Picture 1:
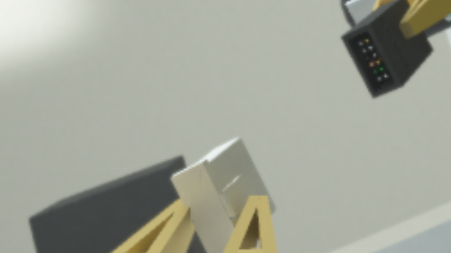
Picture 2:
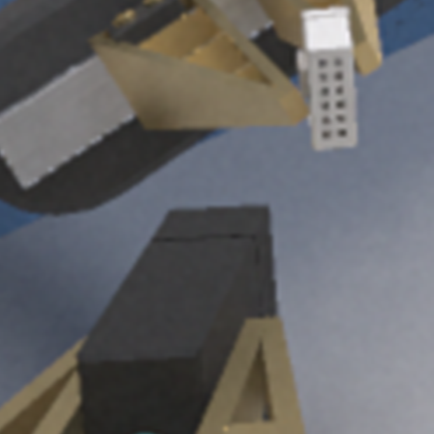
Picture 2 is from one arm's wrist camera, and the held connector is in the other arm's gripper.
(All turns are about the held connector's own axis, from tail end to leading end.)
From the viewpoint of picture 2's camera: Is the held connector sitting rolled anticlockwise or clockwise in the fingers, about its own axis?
clockwise
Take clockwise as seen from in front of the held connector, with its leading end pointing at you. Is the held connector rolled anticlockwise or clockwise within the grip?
clockwise
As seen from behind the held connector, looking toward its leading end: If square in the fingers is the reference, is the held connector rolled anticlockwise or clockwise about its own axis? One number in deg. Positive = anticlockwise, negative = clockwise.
26
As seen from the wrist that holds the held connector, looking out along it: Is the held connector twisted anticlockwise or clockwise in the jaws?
anticlockwise
